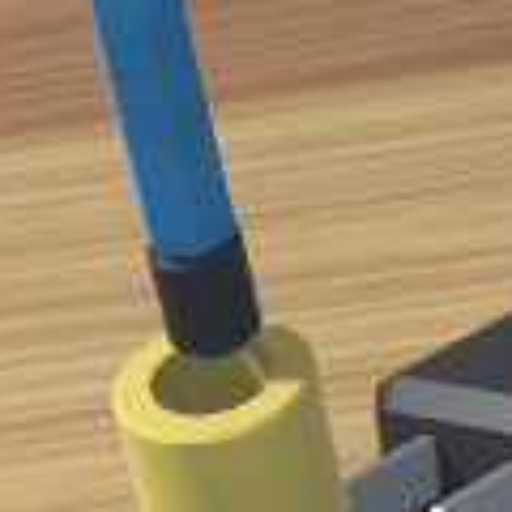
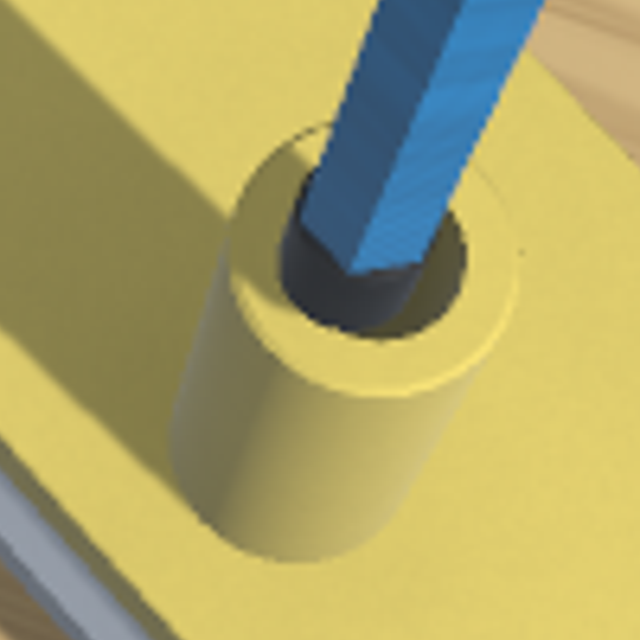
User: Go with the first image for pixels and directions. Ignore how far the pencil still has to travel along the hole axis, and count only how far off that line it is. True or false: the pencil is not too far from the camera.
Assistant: False

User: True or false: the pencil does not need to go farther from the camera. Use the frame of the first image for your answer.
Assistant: True

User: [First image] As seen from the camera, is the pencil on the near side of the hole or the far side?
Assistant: far

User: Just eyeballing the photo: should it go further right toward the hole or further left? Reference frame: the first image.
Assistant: It should go further left.

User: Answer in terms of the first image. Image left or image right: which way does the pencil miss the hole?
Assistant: Image right
